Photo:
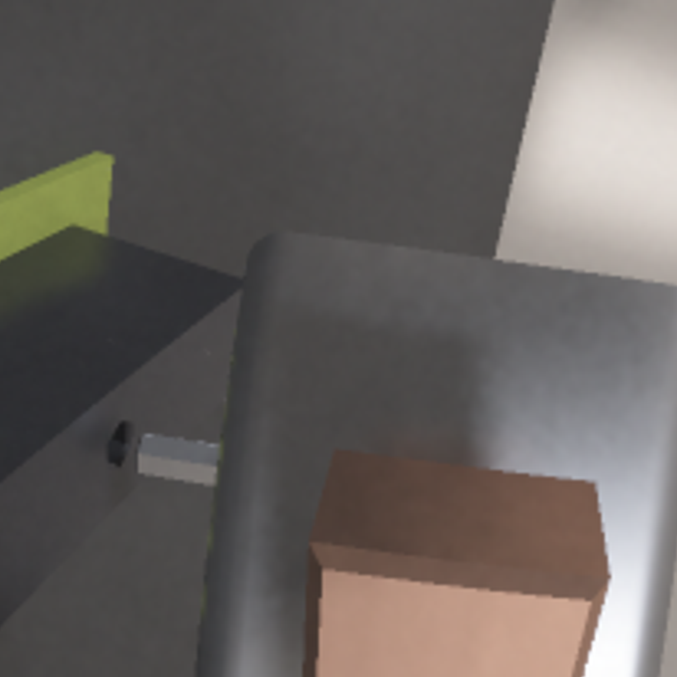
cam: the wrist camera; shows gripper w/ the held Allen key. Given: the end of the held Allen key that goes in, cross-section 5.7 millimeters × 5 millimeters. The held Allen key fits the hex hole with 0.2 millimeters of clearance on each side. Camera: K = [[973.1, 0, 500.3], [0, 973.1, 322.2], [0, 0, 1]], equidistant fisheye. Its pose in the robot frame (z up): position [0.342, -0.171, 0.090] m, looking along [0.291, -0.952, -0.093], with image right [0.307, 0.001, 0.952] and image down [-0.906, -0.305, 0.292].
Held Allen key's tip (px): (141, 452)
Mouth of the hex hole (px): (119, 445)
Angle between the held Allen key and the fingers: 90°
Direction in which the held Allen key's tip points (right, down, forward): [-0.99, -0.13, -0.06]
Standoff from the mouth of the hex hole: 3.2 mm
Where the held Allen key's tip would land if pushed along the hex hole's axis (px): (119, 444)
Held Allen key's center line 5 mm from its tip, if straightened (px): (175, 466)

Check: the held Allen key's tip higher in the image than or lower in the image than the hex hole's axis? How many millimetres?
Higher, 0.1 mm

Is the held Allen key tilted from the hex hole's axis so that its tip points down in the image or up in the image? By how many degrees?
Down, 11°

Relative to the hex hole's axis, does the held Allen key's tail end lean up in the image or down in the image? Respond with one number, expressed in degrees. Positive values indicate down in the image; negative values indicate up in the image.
-11

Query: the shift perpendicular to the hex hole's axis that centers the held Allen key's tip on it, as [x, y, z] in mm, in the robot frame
[-0.1, -0.1, 0.0]

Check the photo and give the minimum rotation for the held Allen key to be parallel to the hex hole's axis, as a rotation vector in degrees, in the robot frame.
[-6, -12, 0]

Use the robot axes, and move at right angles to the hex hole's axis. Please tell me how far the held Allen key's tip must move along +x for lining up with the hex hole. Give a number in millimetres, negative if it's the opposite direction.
-0.1

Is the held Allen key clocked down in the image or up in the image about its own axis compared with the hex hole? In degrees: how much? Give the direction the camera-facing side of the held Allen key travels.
Hard to tell from this view: somewhere between 21° up and 13° down. I'd look again from closer, or from another side.

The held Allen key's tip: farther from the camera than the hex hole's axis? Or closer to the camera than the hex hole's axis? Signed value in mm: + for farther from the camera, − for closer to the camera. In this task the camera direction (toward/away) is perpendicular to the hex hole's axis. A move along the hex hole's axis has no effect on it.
-0.1
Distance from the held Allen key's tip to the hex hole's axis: 0.2 mm
